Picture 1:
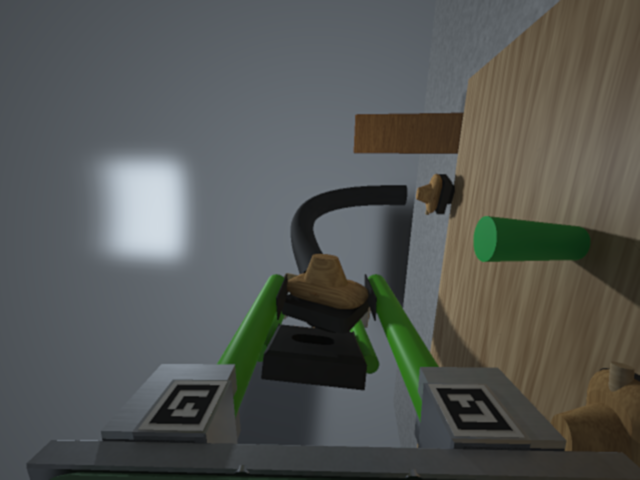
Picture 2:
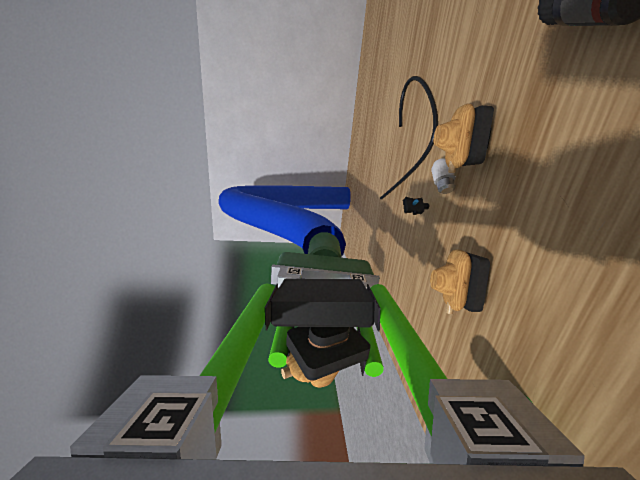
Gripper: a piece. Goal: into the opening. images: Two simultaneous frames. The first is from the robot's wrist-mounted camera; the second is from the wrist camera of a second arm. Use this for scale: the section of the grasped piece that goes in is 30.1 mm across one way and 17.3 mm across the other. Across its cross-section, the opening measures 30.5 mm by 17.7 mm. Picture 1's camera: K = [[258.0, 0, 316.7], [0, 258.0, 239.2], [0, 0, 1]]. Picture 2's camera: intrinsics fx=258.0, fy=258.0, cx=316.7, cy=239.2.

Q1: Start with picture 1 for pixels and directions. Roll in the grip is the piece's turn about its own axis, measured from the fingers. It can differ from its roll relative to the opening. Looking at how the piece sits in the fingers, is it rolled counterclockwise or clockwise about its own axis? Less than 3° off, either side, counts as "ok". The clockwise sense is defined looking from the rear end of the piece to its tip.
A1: Clockwise
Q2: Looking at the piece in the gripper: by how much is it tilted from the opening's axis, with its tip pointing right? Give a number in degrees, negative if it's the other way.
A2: 6
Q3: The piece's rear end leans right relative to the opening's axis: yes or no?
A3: No
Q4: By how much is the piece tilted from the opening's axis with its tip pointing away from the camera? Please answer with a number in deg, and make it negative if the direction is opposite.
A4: 15
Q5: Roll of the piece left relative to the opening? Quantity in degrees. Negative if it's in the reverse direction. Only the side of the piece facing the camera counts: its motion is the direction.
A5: 31
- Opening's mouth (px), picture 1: (313,339)
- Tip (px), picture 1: (325,323)
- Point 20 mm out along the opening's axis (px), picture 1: (316,309)
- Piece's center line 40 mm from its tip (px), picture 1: (325,268)
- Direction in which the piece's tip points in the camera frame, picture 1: [0.01, 0.98, 0.21]
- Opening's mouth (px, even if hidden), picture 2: (319,311)
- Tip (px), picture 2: (330,327)
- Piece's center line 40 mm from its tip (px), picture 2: (323,371)
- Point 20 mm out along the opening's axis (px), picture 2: (319,339)
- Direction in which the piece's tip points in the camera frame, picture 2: [0.10, -0.94, -0.33]
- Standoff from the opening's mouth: 11.3 mm
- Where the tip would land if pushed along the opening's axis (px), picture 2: (330,311)
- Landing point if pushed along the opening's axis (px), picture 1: (324,340)
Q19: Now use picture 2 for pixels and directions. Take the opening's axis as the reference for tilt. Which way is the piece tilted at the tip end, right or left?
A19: Right
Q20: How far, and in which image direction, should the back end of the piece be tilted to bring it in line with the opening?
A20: 6° to the right
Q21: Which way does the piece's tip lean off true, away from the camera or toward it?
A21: Toward
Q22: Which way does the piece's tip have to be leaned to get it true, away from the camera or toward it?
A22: Away
